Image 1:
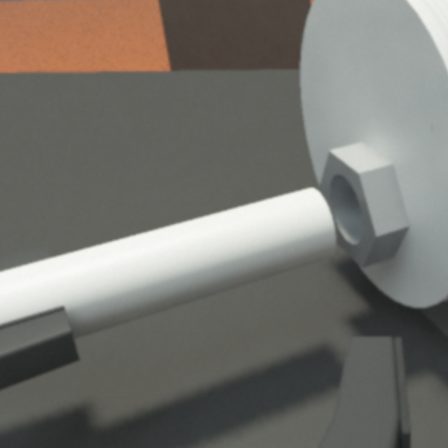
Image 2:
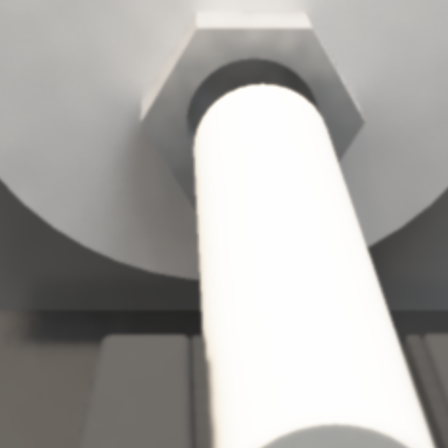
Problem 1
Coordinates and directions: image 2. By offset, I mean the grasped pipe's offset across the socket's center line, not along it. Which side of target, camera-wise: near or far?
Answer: Far.
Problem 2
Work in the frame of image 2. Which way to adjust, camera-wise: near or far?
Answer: Near.
